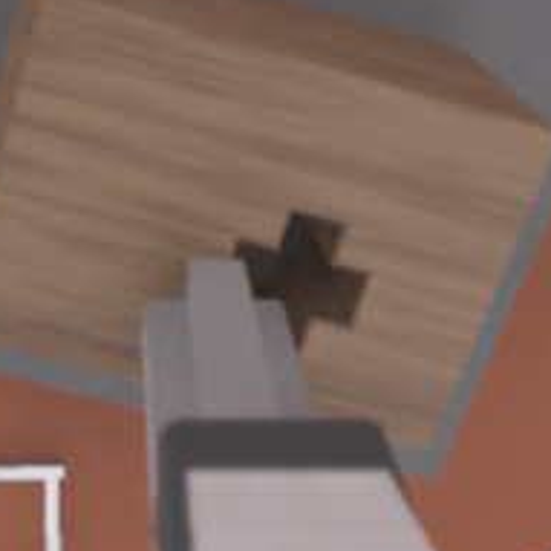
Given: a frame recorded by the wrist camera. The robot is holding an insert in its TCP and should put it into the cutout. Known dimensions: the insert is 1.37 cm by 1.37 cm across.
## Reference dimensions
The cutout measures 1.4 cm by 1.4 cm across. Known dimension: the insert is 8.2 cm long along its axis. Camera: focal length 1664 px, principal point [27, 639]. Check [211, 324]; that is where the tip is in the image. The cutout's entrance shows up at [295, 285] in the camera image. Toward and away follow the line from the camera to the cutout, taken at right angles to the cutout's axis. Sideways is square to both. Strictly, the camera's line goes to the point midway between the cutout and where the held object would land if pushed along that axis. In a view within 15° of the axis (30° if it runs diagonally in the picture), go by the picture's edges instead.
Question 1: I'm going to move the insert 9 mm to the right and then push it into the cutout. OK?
No. Swing the insert's back end 2.7 degrees to the right and 2.1 degrees away from the viewer, pivoting on its tip. Twist it 15.1 degrees clockwise, as seen from its back end. Then make that move, and push it straight in.
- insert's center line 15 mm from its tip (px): [219, 378]
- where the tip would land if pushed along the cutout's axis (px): [209, 318]
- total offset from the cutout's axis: 9 mm
